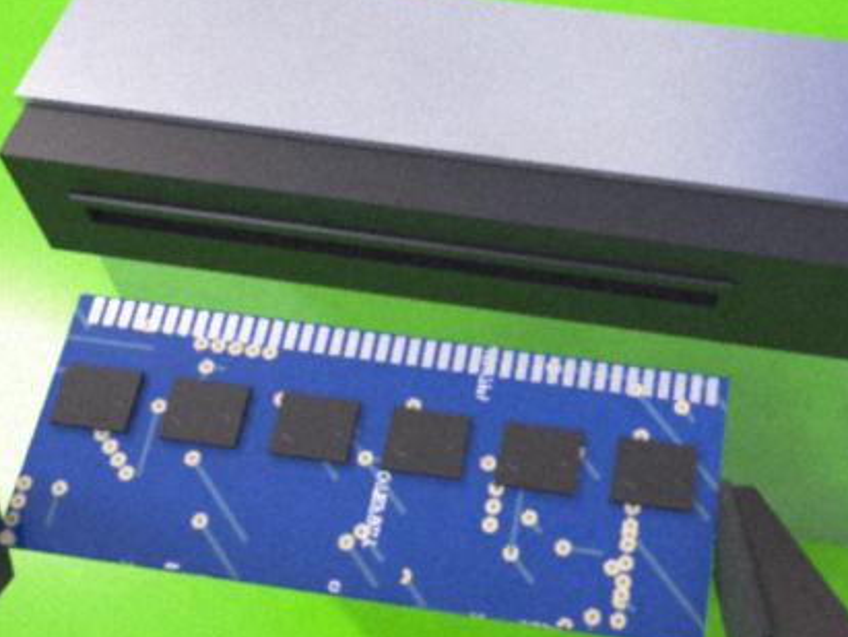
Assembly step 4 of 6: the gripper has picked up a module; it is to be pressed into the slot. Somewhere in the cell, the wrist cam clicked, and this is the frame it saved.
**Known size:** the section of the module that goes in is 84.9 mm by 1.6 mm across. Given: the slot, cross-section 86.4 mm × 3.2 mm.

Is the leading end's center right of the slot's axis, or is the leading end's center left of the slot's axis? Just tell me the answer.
Right
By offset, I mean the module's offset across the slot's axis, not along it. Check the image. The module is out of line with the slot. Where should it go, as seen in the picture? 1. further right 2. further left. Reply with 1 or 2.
2
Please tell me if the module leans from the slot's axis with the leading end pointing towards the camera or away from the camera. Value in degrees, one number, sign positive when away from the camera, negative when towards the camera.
-10.4
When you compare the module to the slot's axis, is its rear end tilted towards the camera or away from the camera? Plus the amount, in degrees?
Away, 10.4 degrees
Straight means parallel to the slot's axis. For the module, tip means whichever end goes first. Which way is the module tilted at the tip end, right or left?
Left
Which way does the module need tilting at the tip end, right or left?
Right
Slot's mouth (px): [395, 257]
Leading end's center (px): [399, 336]
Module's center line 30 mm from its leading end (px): [348, 565]
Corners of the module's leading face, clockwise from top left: [95, 294], [713, 374], [712, 379], [100, 299]
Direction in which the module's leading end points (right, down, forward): [0.15, -0.91, 0.38]
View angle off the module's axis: 68.3 degrees
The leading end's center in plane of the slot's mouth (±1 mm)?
No
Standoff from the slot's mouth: 12 mm
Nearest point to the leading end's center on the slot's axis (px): [373, 329]
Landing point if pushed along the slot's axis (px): [420, 264]
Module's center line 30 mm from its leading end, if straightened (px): [337, 549]
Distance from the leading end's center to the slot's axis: 3 mm
